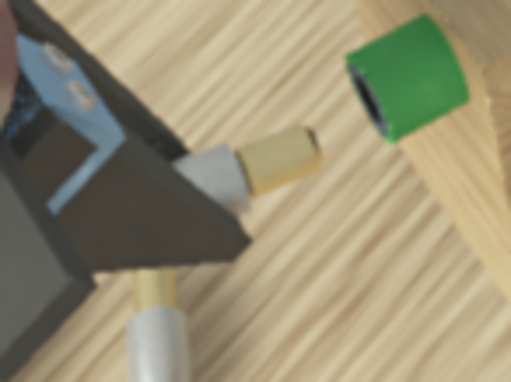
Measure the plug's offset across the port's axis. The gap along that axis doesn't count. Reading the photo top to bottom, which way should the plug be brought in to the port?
Toward the top
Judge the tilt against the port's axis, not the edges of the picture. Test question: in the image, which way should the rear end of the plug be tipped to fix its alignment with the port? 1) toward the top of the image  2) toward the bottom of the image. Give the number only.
2
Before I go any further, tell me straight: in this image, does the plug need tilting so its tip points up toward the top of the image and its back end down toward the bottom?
Yes
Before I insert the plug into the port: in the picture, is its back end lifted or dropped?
Lifted
